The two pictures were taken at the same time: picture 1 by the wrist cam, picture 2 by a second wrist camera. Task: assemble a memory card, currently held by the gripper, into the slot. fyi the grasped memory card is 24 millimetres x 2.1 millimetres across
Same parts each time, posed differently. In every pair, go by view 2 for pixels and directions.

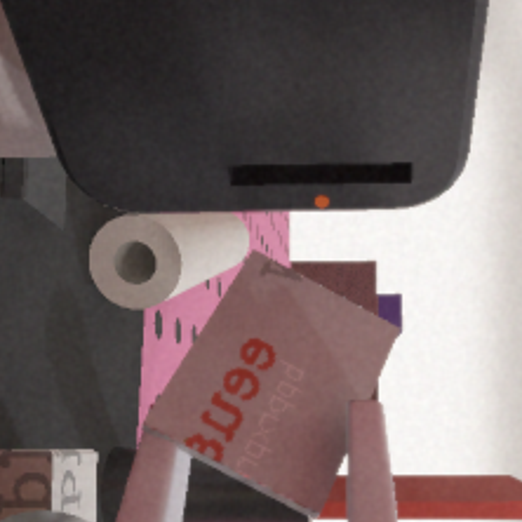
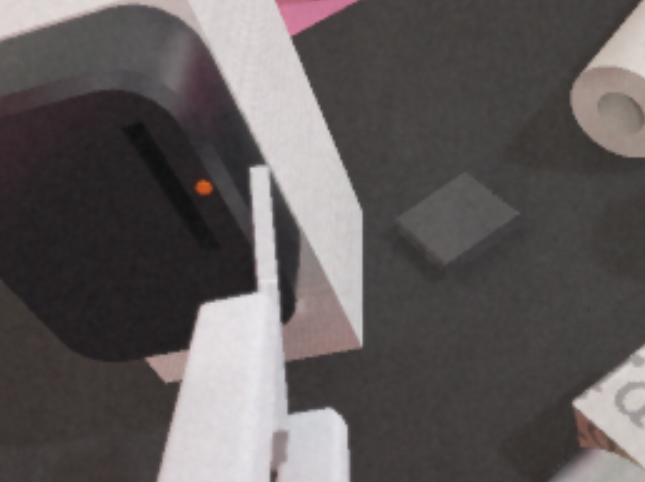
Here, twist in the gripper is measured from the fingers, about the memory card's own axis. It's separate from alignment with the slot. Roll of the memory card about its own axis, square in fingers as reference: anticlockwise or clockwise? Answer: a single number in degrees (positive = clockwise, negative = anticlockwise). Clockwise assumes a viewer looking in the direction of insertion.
+21.4

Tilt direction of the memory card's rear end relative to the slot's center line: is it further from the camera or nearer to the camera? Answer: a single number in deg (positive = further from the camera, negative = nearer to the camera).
+17.0

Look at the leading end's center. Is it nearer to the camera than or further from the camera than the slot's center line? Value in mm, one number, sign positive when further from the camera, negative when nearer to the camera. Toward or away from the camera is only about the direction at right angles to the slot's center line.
-8

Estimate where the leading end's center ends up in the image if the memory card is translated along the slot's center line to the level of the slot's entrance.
(266, 169)

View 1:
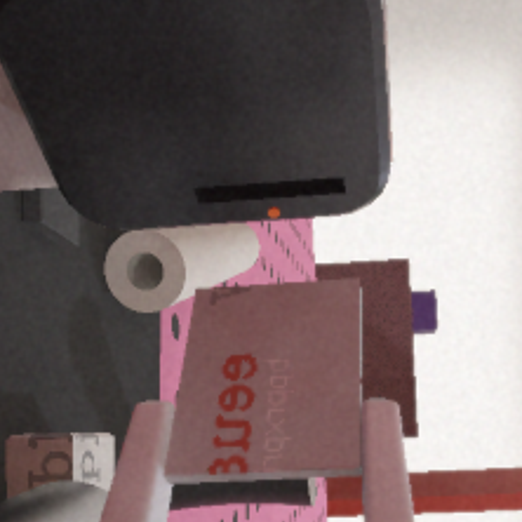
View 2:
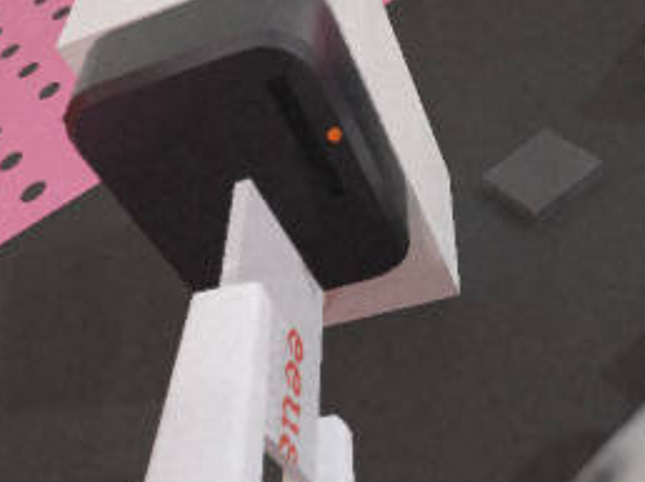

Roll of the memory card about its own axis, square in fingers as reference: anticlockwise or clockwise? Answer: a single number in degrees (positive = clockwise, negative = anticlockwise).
-4.2

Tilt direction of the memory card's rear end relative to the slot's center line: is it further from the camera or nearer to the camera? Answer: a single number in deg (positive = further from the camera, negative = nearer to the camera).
0.0

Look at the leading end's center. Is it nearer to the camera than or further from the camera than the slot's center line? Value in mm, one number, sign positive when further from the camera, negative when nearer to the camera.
-2

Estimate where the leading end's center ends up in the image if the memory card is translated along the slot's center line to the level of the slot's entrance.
(292, 130)

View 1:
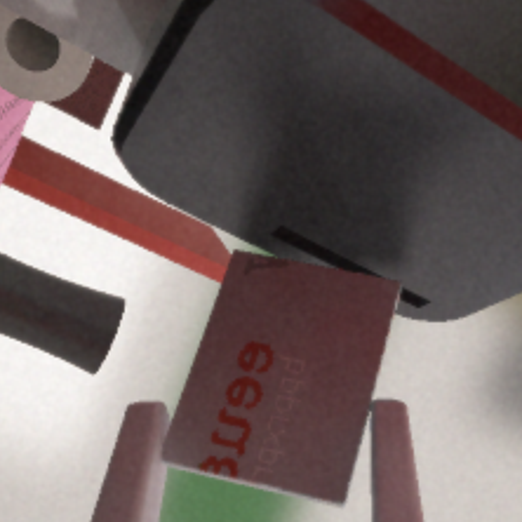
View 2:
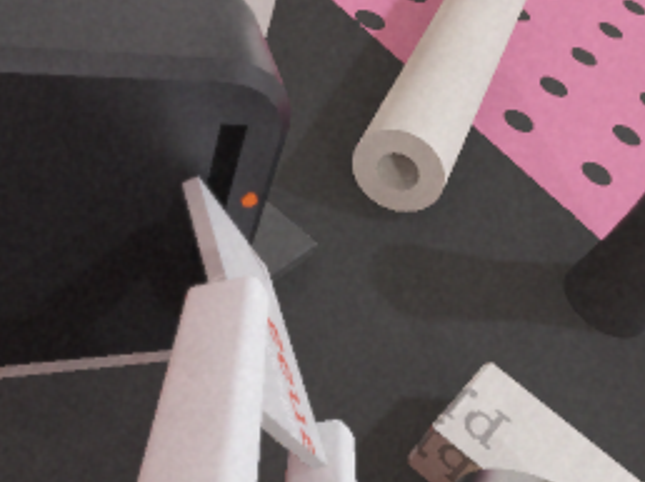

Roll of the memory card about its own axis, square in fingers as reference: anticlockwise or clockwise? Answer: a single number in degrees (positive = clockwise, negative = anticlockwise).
-1.3

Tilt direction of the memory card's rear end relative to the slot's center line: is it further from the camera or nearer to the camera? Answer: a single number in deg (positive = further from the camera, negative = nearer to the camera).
+2.8

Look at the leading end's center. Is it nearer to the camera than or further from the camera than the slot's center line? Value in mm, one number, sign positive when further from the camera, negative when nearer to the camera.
+5

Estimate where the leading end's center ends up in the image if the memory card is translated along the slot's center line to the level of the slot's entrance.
(226, 222)

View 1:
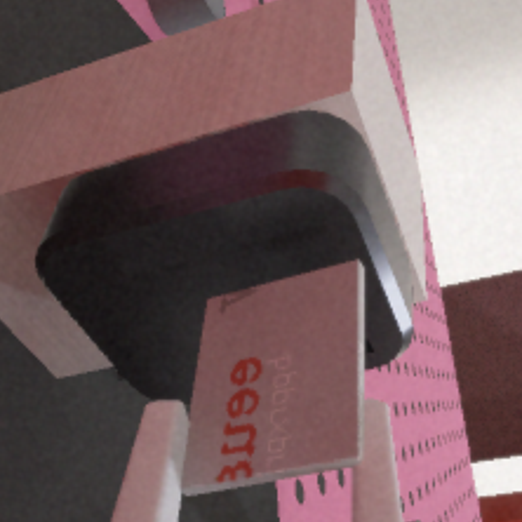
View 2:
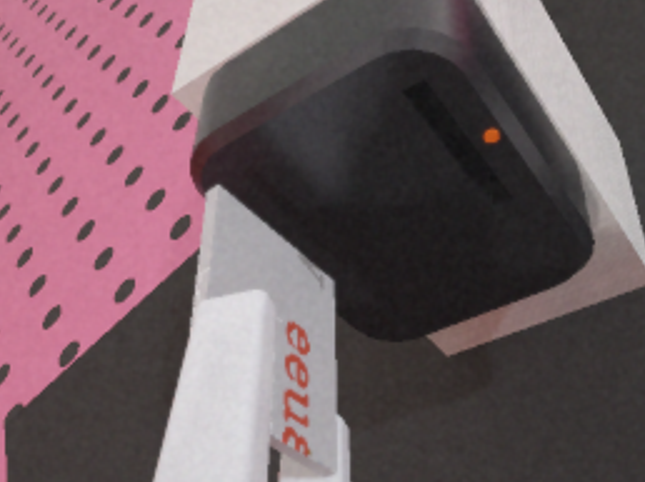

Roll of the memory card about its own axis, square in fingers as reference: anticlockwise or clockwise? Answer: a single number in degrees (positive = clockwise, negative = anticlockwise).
-19.8

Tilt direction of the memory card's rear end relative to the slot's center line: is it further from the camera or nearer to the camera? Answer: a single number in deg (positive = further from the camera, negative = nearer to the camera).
-2.1

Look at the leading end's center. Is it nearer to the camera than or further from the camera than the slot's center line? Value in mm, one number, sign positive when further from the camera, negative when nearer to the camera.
+9

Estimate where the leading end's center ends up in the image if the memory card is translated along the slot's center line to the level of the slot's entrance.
(279, 193)
